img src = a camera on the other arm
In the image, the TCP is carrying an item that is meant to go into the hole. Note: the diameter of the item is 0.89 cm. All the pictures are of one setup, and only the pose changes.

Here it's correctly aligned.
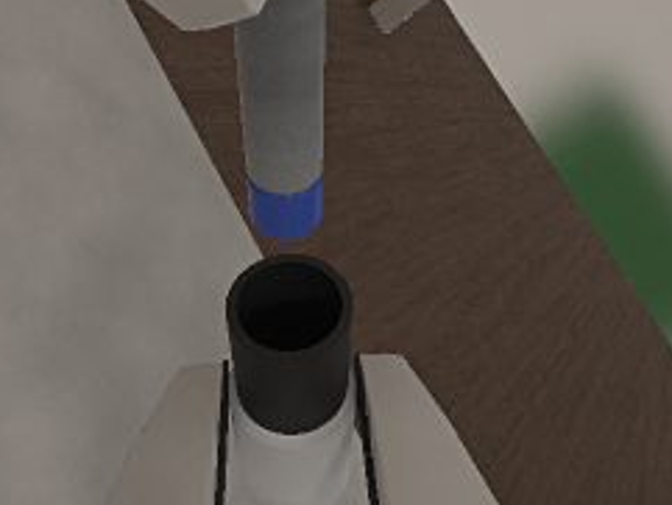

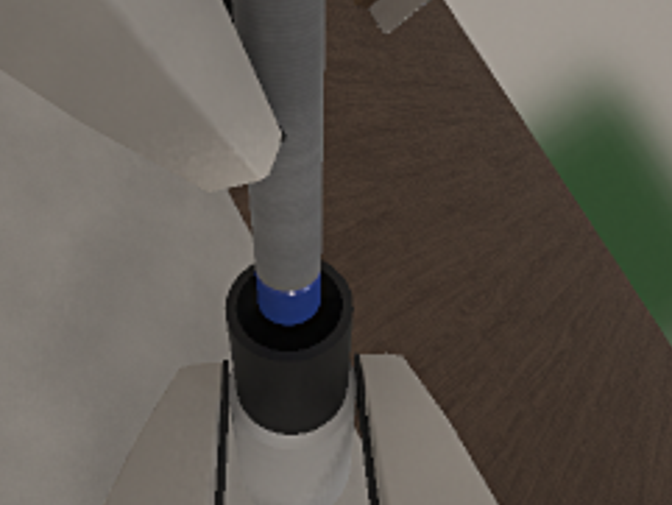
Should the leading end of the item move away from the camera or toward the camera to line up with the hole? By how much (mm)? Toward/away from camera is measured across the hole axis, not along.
0 mm
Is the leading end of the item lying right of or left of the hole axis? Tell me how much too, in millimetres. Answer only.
0 mm
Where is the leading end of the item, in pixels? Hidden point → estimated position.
(289, 301)
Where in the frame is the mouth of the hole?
(289, 304)
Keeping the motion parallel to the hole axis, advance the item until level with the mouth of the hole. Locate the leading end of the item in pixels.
(289, 302)
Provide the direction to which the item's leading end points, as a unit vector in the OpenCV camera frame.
[-0.01, 0.73, 0.68]

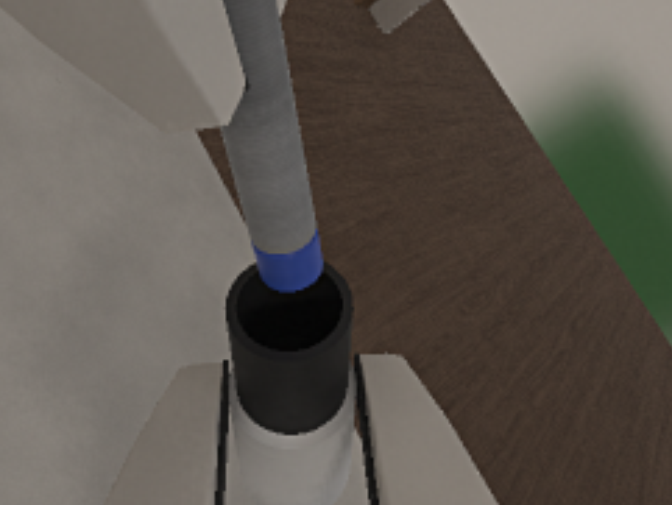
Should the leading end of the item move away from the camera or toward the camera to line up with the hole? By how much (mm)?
toward, 2 mm
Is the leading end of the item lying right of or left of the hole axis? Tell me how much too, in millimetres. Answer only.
right, 1 mm
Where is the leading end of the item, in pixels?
(292, 270)
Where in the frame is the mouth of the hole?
(289, 304)
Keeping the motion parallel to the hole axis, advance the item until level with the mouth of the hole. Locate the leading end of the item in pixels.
(292, 293)
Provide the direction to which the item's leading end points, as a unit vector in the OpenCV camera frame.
[0.11, 0.74, 0.66]

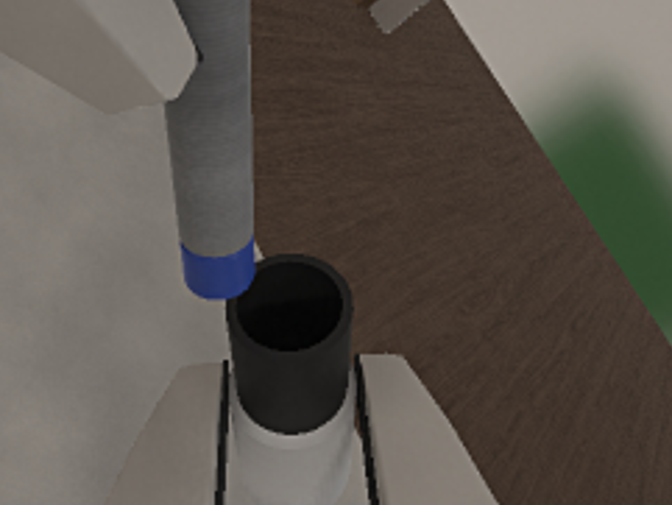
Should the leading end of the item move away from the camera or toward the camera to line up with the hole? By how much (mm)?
away, 3 mm
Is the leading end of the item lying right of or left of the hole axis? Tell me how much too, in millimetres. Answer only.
left, 9 mm
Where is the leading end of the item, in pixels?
(219, 277)
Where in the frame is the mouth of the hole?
(289, 304)
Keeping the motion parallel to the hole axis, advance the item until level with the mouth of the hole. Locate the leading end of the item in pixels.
(227, 329)
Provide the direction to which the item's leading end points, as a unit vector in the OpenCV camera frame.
[-0.05, 0.77, 0.63]

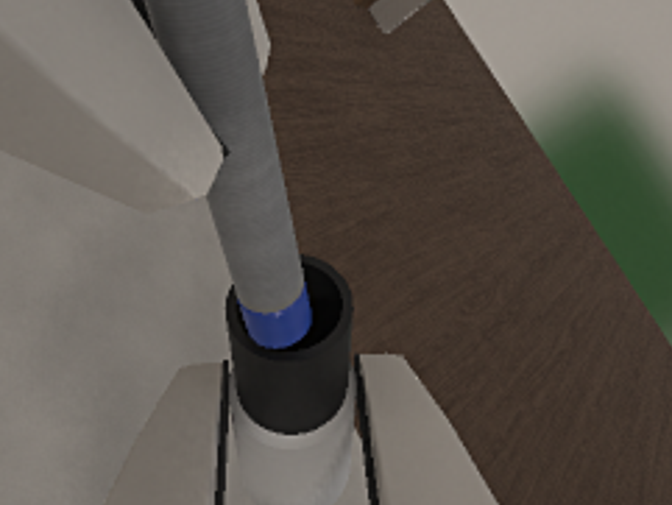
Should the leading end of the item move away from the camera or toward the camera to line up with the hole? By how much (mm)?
away, 4 mm
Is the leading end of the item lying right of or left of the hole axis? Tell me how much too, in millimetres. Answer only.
left, 1 mm
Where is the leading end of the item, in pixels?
(280, 323)
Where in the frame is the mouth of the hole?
(289, 304)
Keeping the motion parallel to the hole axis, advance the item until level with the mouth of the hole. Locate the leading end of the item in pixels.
(280, 329)
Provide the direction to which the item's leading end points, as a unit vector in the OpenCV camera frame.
[0.11, 0.74, 0.66]
